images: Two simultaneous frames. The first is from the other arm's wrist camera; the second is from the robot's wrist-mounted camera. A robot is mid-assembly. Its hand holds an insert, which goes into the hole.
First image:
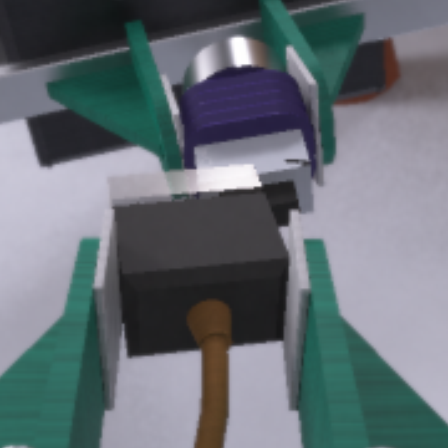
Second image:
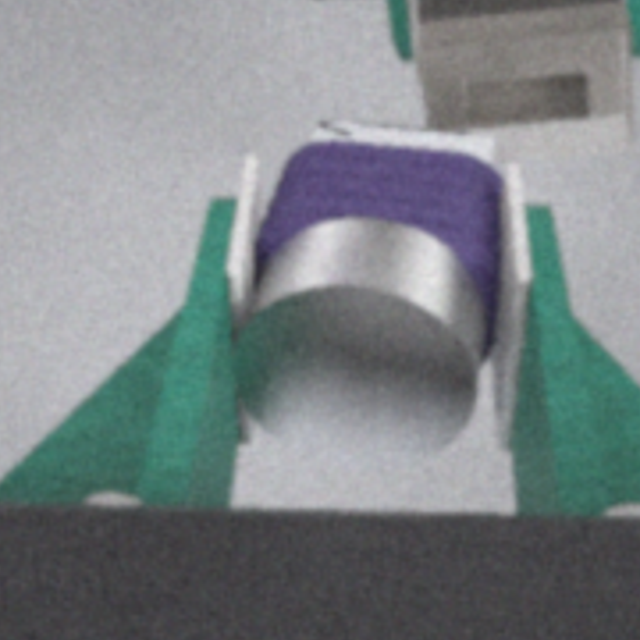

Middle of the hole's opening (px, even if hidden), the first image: (181, 211)
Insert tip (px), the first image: (261, 218)
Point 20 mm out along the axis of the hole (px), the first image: (165, 152)
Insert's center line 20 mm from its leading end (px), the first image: (248, 153)
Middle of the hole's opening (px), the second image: (527, 102)
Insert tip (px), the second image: (409, 146)
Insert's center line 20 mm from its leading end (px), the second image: (389, 233)
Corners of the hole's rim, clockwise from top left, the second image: (464, 84), (588, 71), (590, 119), (468, 131)
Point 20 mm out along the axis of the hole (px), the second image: (538, 196)
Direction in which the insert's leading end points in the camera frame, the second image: [0.12, -0.56, 0.82]
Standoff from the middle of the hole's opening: 1.2 mm
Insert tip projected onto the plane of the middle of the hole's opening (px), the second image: (410, 141)
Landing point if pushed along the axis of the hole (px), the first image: (262, 222)
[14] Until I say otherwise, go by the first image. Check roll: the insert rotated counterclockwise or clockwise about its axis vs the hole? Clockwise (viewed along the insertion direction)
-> Clockwise
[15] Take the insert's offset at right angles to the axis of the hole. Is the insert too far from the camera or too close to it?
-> Too far from the camera, by 7.7 mm.
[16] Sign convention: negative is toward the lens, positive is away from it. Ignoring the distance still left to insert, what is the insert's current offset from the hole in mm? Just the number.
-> 7.7
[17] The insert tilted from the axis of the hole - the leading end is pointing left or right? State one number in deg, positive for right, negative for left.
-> -6
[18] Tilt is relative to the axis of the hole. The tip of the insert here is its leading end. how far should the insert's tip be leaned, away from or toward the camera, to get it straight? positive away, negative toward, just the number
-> -3°
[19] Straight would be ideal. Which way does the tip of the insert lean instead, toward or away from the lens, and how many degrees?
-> Away from the lens, 3°
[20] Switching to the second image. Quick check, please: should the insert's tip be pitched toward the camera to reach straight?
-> Yes
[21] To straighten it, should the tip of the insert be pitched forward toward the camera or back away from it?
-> The tip should be pitched forward toward the camera.
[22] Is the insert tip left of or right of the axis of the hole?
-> Left
